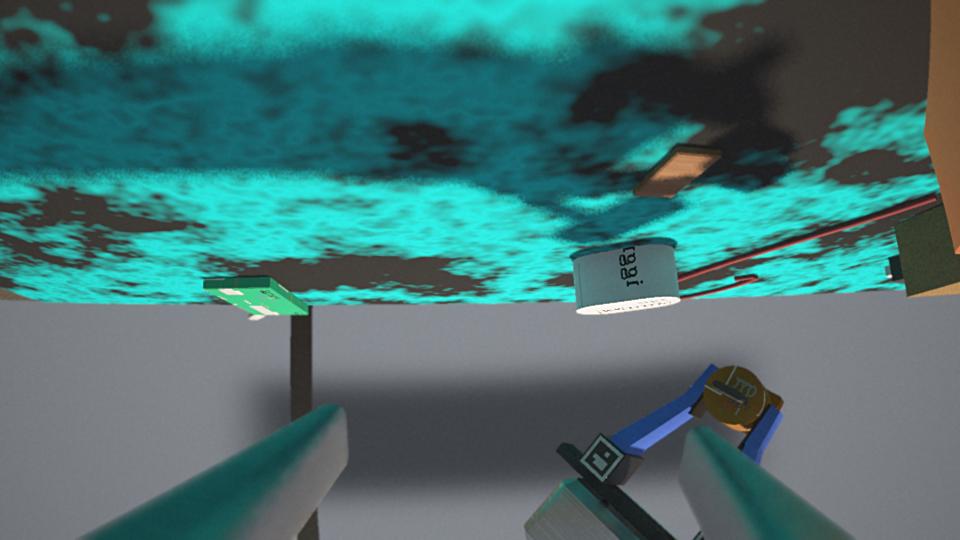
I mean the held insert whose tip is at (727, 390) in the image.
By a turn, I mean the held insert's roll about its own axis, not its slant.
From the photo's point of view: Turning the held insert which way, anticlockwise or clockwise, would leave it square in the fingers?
Clockwise
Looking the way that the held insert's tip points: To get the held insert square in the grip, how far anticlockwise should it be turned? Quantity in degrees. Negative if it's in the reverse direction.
7
